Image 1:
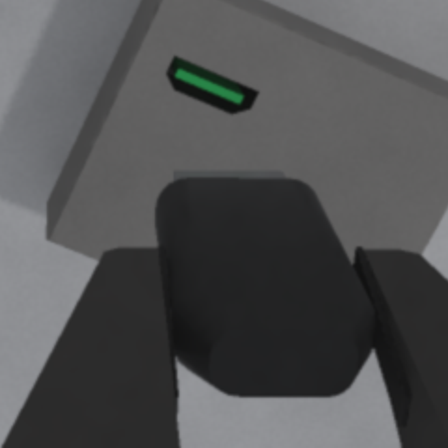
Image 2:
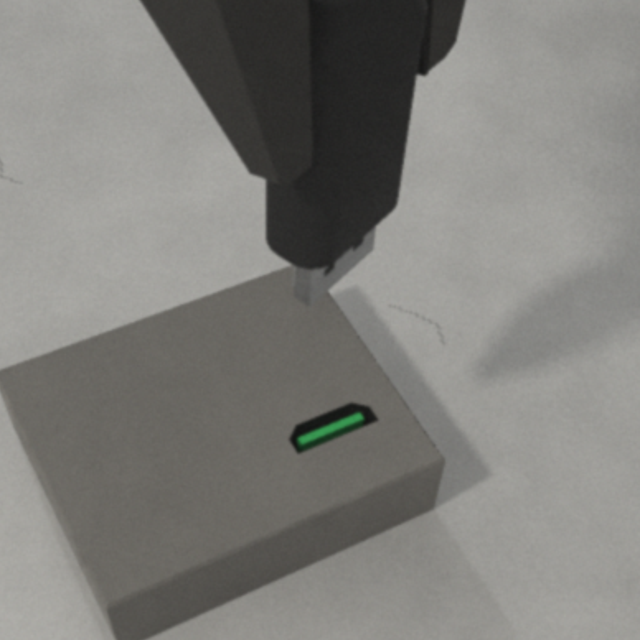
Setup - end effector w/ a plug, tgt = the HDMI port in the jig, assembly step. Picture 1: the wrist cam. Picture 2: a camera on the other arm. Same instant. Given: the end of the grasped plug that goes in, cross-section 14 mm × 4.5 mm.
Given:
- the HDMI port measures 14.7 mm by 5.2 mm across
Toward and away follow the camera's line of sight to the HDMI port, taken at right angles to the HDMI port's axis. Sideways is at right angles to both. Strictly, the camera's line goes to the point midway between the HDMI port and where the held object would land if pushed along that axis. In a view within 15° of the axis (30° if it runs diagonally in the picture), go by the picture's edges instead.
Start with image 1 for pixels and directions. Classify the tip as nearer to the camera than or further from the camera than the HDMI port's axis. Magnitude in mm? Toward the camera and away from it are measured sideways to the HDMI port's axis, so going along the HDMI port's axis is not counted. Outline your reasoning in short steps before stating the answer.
Image 1: tip at [227, 186], HDMI port at [210, 88]
Image 2: tip at [328, 271], HDMI port at [331, 425]
Let g be the gap along the axis, d the offset away from image 1's camera, and s the offset to the right in image 1
s ≈ -2.7 mm
In image 1 it looks 12.5 mm out along the axis: 0.33 g + 0.94 d + 0.02 s = 12.5
In image 2 it looks 20.7 mm out along the axis: 0.58 g + 0.18 d - 0.79 s = 20.7
Solving: g = 31.3 mm, d = 2.4 mm
Final answer: 2.4 mm further
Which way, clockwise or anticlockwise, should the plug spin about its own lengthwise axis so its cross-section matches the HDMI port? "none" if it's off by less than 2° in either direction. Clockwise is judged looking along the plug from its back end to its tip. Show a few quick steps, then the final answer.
Across its tip, its midline runs from [173, 186] to [282, 187]
Matched to the HDMI port, that would run from [178, 165] to [276, 207]
So it's rolled about 24° anticlockwise
Final answer: clockwise
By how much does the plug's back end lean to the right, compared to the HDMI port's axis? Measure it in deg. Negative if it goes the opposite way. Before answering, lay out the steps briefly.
Tip at [227, 186]
30 mm back along its center line: [263, 298]
If it were straight, that would be at [269, 300]
The difference has a component of 5.2 px to the left
At about 9.73 px/mm, that's 5.2 / 9.73 = 0.5 mm
Its back end leans asin(0.5 / 30) = 1° that way, so its tip points to the right
Final answer: -1
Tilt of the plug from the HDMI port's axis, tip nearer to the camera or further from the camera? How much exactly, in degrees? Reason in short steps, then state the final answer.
Tip at [227, 186]
30 mm back along its center line: [263, 298]
If it were straight, that would be at [269, 300]
The difference has a component of 4.4 px nearer to the camera
At about 8.83 px/mm, that's 4.4 / 8.83 = 0.5 mm
Its back end leans asin(0.5 / 30) = 1° that way, so its tip points further from the camera
Final answer: 1° further
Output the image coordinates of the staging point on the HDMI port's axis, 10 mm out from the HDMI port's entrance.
[218, 109]
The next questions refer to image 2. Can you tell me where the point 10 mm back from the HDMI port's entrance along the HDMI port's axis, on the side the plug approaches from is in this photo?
[334, 386]
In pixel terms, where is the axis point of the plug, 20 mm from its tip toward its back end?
[338, 150]
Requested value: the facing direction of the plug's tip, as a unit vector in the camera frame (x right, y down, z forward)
[-0.08, 0.50, 0.86]
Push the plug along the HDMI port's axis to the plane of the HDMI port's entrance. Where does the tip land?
[321, 408]
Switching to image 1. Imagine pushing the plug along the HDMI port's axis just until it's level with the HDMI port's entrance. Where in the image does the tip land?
[199, 108]
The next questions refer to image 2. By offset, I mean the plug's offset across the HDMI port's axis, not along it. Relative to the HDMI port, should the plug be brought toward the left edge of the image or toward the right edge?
It should be brought toward the right edge.
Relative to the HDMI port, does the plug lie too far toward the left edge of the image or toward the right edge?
It lies too far toward the left edge.
